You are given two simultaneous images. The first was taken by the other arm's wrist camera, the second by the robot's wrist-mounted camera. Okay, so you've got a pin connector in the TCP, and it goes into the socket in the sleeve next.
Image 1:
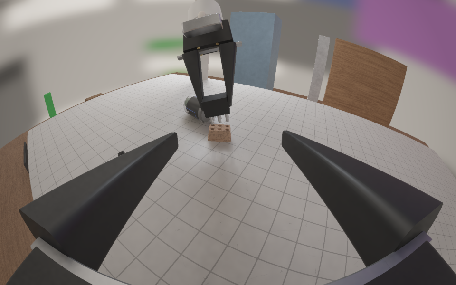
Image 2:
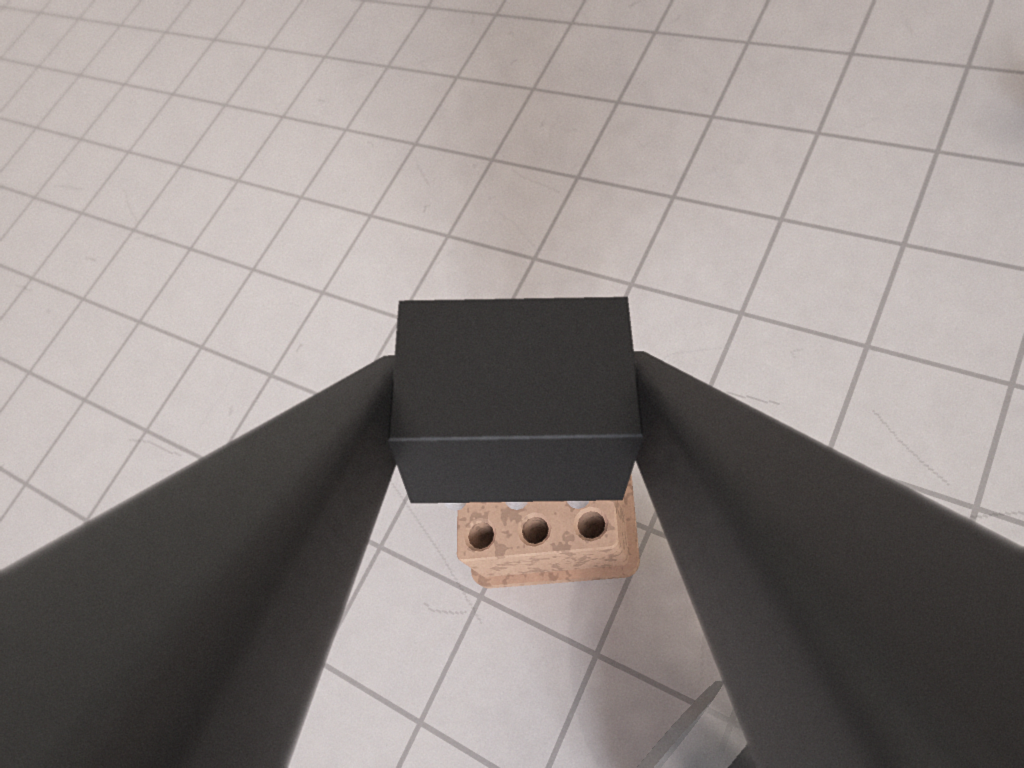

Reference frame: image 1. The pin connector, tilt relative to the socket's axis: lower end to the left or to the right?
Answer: right

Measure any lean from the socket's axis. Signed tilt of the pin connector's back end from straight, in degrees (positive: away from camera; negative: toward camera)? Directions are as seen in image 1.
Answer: -3°

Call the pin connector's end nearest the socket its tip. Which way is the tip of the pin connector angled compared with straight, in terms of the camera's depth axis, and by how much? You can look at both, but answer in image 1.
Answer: Away from the camera, 3°

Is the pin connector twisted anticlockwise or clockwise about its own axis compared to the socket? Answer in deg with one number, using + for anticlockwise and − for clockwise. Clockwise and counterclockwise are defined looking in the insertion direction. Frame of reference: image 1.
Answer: 0

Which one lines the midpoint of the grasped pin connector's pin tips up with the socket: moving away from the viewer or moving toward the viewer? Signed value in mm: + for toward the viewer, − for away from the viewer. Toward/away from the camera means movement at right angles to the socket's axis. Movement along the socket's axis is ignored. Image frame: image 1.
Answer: -2.6

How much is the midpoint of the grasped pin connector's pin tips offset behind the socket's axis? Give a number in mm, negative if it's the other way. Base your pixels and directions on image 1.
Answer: -2.6
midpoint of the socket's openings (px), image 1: [219, 127]
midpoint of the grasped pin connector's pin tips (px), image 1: [220, 120]
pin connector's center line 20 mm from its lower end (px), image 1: [217, 109]
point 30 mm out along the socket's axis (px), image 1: [220, 110]
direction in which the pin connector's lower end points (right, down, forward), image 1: [0.20, 0.81, 0.56]
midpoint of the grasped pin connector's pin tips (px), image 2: [516, 469]
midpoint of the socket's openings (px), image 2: [533, 501]
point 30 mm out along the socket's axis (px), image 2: [492, 452]
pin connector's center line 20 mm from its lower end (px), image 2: [515, 425]
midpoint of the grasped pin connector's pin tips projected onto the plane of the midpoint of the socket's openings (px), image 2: [532, 490]
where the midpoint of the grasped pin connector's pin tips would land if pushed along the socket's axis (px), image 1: [219, 128]
